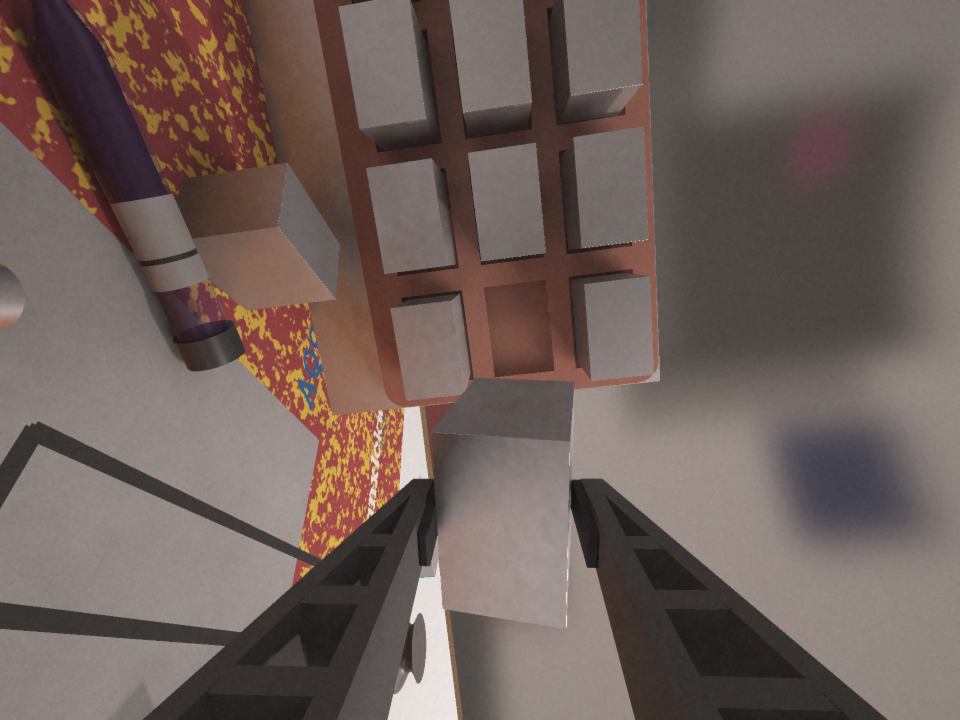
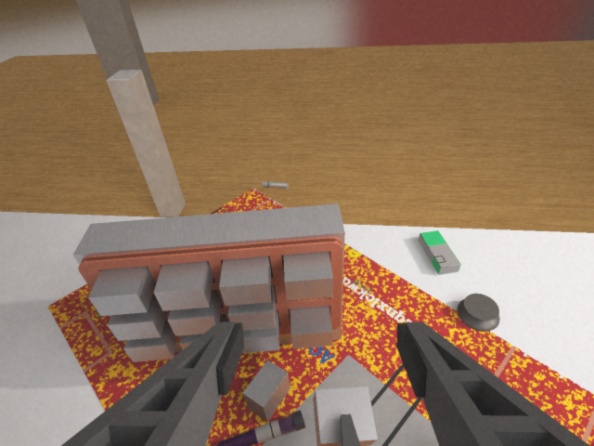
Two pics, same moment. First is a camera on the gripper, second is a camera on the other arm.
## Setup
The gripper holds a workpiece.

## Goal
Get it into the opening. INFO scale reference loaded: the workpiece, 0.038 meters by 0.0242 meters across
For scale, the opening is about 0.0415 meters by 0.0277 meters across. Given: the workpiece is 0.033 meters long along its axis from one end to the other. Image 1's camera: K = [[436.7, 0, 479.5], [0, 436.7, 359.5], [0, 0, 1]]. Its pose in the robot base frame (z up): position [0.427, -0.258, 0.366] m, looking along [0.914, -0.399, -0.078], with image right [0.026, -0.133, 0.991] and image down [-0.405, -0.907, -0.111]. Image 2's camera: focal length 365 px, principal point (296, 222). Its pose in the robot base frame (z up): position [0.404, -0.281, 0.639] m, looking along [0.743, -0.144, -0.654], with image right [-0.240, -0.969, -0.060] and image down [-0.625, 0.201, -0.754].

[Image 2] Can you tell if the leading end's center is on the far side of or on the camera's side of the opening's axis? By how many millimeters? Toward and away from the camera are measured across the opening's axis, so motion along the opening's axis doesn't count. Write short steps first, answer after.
Leading end at (339, 392), opening at (308, 291)
Gap along the axis ≈ 92.3 mm
Pushed straight in, it lands at (325, 293)
Its miss has a component of 3.2 px away from the camera
Scale that way ≈ 0.68 px/mm
Offset = 3.2 / 0.68 = 4.7 mm
=> far side, 4.7 mm
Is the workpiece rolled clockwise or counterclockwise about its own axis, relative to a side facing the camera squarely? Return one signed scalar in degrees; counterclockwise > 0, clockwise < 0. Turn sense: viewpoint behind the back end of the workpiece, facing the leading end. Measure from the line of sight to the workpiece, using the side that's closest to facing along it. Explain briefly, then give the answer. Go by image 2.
Across its leading end, its midline runs from (314, 394) to (364, 391)
Square to the camera, that would run from (314, 395) to (365, 389)
So it's rolled about 10° clockwise
=> -10
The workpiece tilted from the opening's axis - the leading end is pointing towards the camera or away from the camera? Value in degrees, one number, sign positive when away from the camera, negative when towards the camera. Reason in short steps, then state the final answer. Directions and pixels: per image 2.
If it were straight, the workpiece would be seen about 66° from end-on
It's seen about 76° from end-on
Its back end leans 76 - 66 = 10° away from the camera, so its leading end points towards the camera
=> -10
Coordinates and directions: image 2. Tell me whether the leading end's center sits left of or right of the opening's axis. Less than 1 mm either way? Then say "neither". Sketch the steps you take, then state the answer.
Leading end at (339, 392), opening at (308, 291)
Gap along the axis ≈ 92.3 mm
Pushed straight in, it lands at (325, 293)
Its miss has a component of 16.6 px right
Scale that way ≈ 1.08 px/mm
Offset = 16.6 / 1.08 = 15.4 mm
=> right
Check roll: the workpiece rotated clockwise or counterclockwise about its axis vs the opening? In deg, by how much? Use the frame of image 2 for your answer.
clockwise, 6°
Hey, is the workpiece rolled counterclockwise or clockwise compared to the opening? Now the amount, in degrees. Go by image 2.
clockwise, 6°
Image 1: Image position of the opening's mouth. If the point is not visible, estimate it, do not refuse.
(519, 329)
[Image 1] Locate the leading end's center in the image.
(524, 451)
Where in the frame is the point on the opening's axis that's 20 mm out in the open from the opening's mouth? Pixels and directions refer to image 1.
(521, 337)
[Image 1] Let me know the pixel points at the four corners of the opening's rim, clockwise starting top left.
(483, 287), (546, 279), (554, 370), (494, 377)
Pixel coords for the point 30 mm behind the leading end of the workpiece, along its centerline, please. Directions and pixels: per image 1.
(503, 522)
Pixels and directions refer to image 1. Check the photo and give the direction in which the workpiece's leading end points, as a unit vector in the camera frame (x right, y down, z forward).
[0.23, -0.25, 0.94]
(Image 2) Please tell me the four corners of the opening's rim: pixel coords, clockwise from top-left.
(285, 284), (330, 280), (330, 299), (287, 302)
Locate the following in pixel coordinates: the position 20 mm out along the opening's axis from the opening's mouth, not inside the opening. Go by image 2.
(310, 309)
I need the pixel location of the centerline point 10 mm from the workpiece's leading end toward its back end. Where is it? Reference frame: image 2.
(341, 407)
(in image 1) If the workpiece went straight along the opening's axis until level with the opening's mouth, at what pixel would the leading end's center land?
(514, 364)
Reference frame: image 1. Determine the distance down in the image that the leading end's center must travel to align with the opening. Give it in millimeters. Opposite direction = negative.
-16.0
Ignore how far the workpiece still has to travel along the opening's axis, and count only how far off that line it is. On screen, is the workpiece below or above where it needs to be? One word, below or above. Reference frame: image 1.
below
